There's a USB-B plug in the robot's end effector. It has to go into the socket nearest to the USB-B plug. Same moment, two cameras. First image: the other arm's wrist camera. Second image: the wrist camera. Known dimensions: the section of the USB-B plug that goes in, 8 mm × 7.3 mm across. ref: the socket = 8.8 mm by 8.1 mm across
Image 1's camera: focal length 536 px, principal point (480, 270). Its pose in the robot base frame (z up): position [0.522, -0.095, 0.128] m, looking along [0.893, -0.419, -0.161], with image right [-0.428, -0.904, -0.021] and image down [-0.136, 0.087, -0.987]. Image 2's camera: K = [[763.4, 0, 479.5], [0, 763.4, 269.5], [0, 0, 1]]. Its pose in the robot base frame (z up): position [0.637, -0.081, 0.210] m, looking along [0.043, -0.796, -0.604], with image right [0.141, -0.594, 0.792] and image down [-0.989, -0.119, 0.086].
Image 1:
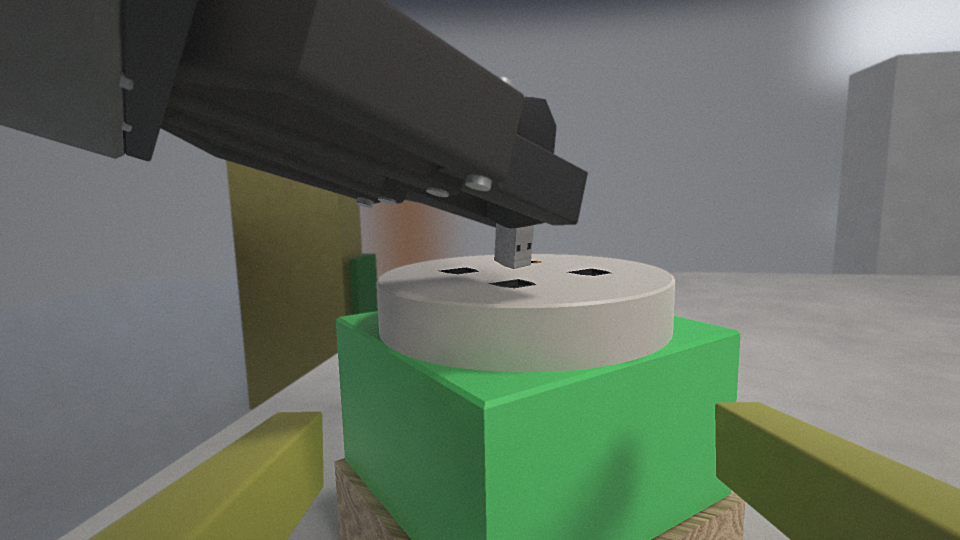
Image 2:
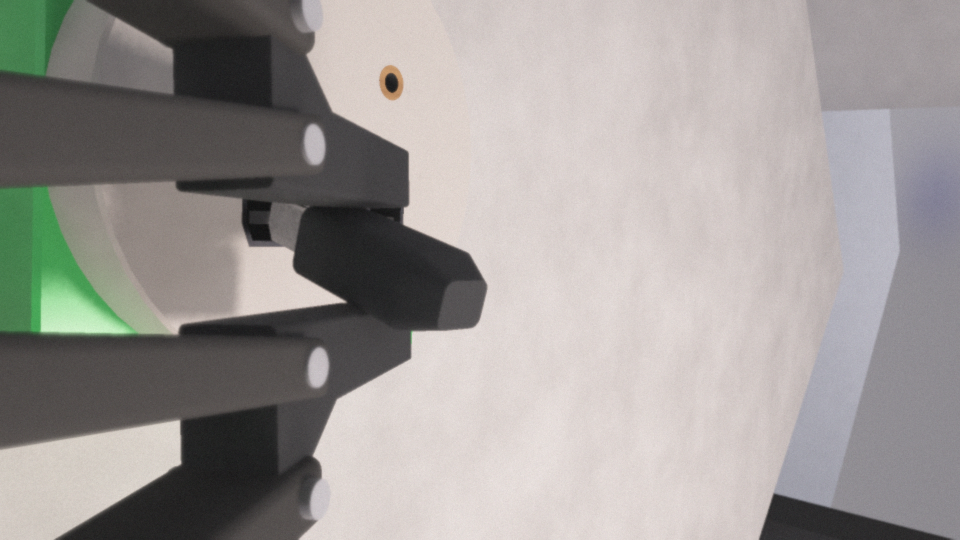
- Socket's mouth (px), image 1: (514, 283)
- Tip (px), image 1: (514, 262)
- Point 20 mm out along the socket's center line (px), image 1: (513, 209)
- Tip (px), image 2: (289, 219)
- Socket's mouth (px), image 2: (268, 217)
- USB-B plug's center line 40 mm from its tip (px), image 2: (451, 299)
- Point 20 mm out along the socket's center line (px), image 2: (347, 223)
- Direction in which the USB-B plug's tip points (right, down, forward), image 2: [-0.71, -0.31, 0.63]
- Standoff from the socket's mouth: 0.57 cm
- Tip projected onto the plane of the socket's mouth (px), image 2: (268, 217)
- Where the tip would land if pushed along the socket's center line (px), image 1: (514, 283)

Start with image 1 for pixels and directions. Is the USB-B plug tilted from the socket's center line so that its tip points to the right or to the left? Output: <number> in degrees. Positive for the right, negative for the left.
-4

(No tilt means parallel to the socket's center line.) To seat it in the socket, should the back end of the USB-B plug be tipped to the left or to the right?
left

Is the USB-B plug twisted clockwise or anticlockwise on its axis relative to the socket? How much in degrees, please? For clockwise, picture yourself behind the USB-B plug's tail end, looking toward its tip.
0°

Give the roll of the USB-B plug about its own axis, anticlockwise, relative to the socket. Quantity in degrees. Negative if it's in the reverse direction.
0

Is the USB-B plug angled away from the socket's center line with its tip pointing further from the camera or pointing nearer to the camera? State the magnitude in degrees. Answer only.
Further, 13°

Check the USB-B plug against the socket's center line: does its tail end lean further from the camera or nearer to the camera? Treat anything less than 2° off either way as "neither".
Nearer
